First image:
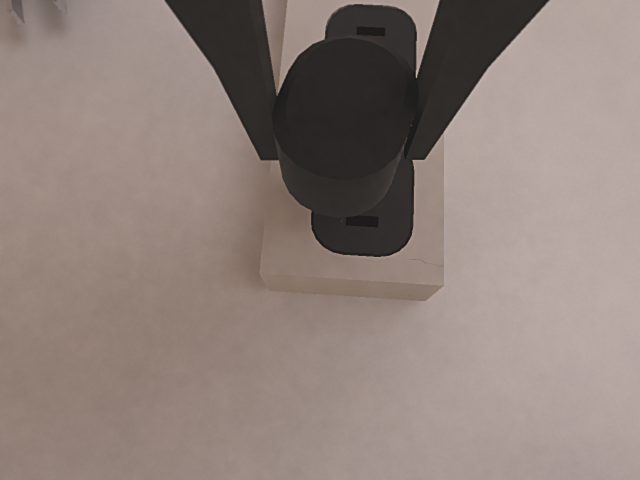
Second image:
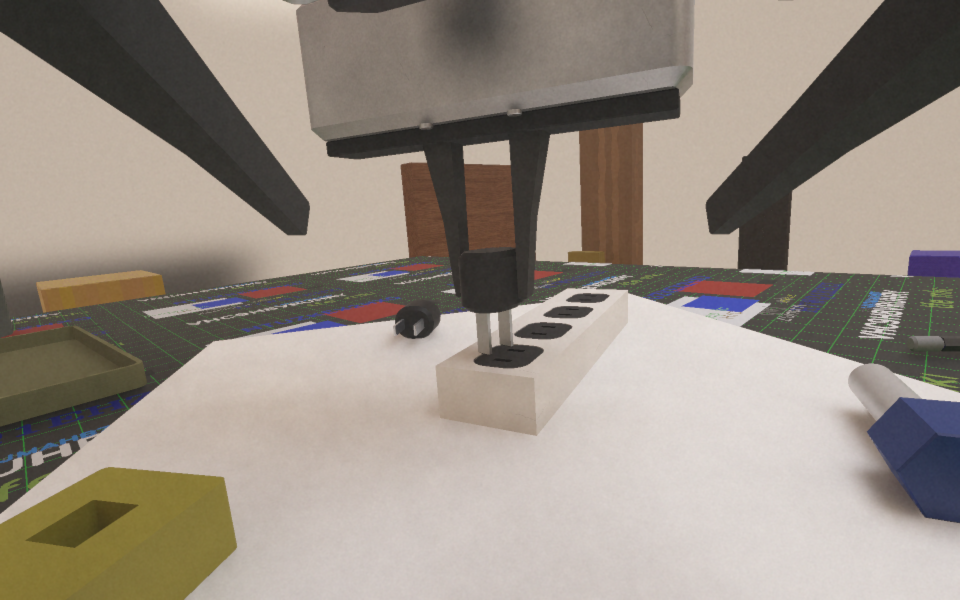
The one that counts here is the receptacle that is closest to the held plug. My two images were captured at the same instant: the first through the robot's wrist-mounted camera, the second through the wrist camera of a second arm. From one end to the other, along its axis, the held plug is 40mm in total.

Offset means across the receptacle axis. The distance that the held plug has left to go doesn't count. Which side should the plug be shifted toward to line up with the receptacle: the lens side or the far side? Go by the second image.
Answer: the lens side
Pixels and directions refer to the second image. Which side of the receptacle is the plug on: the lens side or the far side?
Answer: the far side
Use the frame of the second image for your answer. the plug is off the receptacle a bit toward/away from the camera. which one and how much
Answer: away, 2.4 mm
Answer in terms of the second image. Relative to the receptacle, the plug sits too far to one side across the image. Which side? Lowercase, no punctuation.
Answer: left
